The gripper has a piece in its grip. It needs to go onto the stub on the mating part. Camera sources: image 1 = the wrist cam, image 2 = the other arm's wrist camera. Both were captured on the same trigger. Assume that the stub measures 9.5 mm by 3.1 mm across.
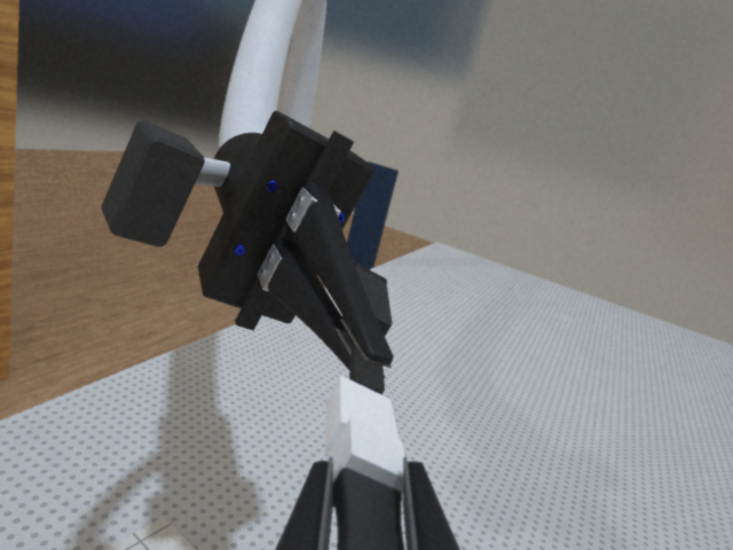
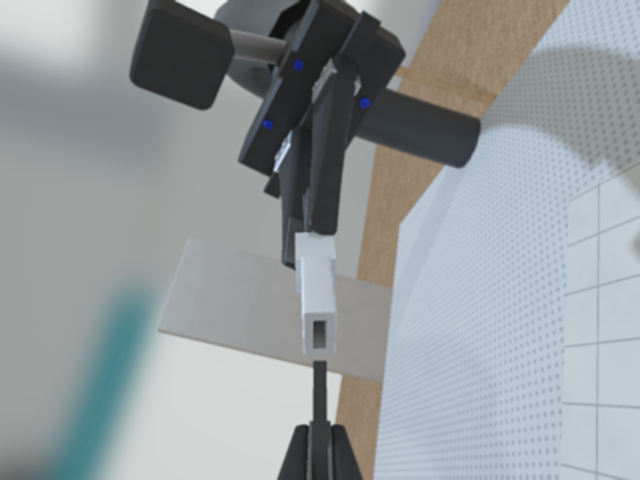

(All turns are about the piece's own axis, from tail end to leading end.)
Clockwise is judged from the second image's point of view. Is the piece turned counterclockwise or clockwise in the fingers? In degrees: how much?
28° counterclockwise
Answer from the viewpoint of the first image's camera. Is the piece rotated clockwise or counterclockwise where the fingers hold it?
Clockwise
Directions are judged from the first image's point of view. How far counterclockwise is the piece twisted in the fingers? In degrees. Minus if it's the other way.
-28
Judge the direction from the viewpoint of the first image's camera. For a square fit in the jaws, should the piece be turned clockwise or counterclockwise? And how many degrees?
28° counterclockwise
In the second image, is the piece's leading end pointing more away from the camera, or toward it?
Toward
